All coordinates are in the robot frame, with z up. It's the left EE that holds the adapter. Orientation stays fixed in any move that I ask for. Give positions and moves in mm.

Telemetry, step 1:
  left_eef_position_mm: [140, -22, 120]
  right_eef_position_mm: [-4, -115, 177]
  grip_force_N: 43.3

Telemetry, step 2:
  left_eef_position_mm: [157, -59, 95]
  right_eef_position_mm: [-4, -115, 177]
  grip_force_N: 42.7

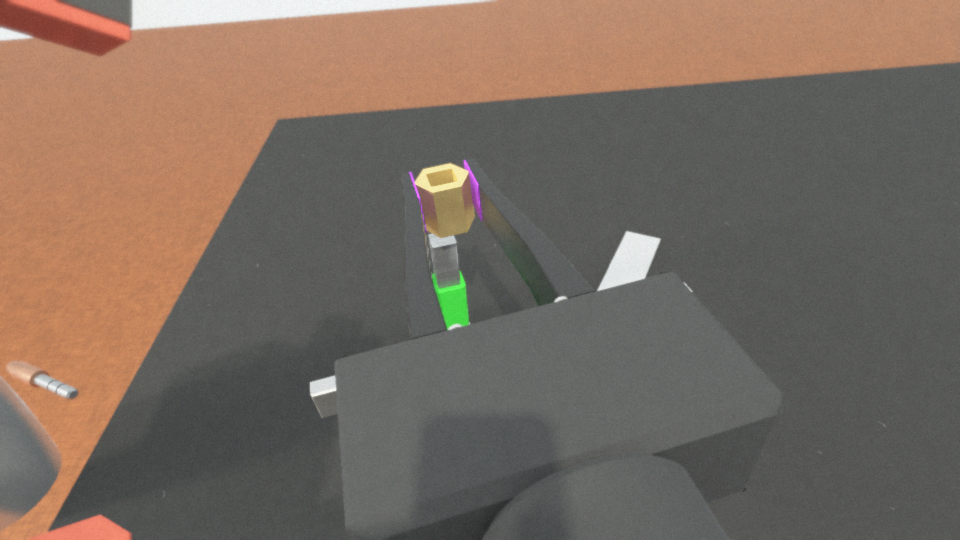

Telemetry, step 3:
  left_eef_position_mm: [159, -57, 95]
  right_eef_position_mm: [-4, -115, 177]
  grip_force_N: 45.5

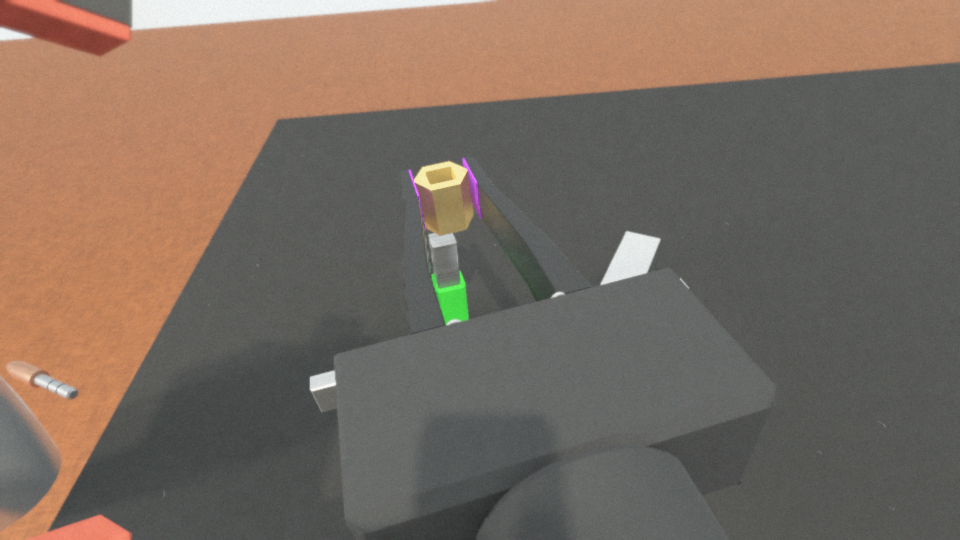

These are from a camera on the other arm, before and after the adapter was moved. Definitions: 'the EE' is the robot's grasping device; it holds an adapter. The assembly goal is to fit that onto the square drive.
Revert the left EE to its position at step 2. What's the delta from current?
[-2, -2, 0]
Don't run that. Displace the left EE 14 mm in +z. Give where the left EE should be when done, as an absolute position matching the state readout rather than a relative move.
[159, -57, 109]
